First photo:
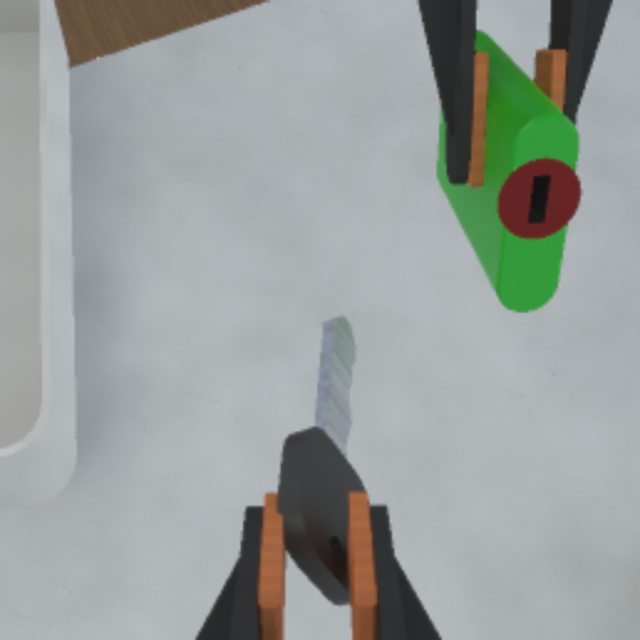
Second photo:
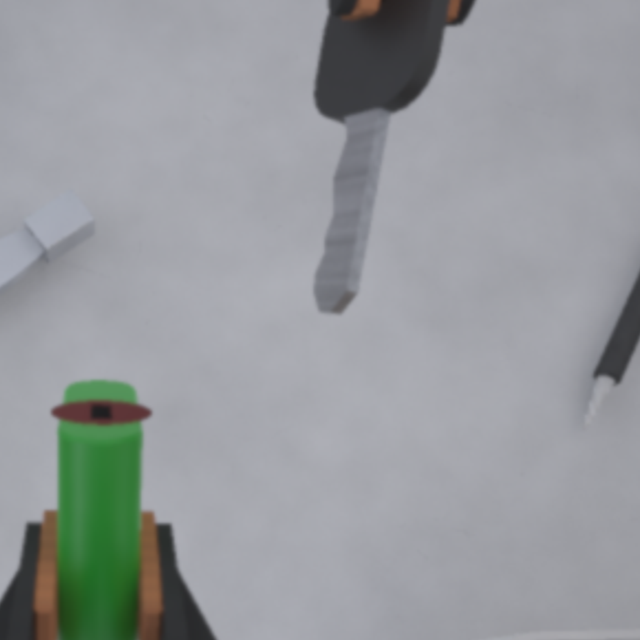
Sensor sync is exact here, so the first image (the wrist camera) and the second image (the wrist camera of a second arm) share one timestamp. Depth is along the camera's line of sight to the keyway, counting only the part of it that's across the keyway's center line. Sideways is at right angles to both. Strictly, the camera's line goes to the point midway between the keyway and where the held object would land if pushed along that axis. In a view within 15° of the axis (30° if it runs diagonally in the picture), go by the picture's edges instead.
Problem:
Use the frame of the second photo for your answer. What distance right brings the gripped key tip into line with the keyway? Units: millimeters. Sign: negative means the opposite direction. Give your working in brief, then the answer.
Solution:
Tip at (329, 313), keyway at (101, 412)
Gap along the axis ≈ 11.0 mm
Pushed straight in, it lands at (322, 390)
Its miss has a component of 219.5 px right
Scale that way ≈ 7.39 px/mm
Offset = 219.5 / 7.39 = 29.7 mm
So: -29.7

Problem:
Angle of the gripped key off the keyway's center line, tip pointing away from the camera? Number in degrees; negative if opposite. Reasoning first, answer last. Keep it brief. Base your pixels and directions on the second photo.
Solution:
If it were straight, the gripped key would be seen about 82° from end-on
It's seen about 97° from end-on
Its rear end leans 97 - 82 = 15° farther from the camera, so its tip points closer to the camera
So: -15

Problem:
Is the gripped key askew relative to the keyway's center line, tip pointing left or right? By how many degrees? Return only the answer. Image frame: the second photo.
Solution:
Left, 6 degrees

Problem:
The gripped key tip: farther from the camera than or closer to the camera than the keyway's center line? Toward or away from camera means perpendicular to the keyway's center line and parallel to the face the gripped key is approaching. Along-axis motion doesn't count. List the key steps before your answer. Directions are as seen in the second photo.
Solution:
The second photo: tip at (329, 313), keyway at (101, 412)
The first photo: tip at (341, 322), keyway at (539, 199)
Let g be the gap along the axis, d the offset away from the second photo's camera, and s the offset to the right in the second photo
s ≈ 29.7 mm
In the second photo it looks 14.1 mm out along the axis: 0.97 g + 0.25 d - 0.03 s = 14.1
In the first photo it looks -33.7 mm across the axis (right is positive): -0.73 d - 0.69 s = -33.7
Solving: g = 10.8 mm, d = 18.1 mm
So: Farther

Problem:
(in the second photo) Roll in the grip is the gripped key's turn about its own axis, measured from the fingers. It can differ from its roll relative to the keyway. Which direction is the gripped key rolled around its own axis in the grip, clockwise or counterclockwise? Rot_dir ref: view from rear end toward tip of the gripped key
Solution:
Counterclockwise

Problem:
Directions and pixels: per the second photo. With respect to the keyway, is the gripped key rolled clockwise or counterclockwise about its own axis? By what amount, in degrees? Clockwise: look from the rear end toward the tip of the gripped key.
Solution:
Counterclockwise, 28 degrees

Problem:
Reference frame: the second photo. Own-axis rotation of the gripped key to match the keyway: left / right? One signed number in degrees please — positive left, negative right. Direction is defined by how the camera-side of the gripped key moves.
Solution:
28
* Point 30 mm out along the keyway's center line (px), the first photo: (600, 285)
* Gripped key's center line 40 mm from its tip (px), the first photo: (327, 533)
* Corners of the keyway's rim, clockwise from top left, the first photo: (533, 175), (551, 174), (544, 223), (527, 223)
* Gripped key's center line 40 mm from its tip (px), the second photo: (382, 20)
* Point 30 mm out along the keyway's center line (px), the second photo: (104, 166)
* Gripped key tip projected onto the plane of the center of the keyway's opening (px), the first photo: (334, 290)
